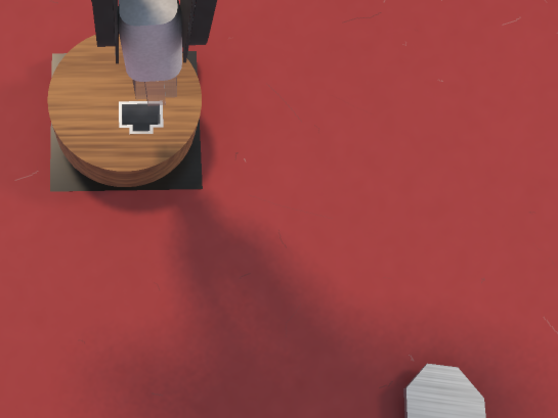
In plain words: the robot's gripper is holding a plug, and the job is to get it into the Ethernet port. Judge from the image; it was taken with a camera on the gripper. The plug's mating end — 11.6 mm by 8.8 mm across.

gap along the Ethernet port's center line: 20.9 mm
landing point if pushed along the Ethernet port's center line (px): (153, 118)
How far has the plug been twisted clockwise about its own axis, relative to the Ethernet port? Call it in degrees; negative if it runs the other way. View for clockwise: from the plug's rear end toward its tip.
0
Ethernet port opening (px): (140, 114)
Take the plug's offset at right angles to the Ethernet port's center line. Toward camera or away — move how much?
1.2 mm away from the camera.
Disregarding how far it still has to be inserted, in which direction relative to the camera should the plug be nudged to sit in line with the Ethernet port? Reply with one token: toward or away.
away
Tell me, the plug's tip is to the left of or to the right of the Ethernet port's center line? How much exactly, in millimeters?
right, 4.1 mm
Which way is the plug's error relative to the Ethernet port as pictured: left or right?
Right
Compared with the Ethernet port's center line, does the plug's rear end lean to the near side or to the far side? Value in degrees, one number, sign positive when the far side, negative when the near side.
-1
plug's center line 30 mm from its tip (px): (150, 28)
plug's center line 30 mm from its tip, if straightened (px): (161, 27)
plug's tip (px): (156, 87)
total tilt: 5 degrees
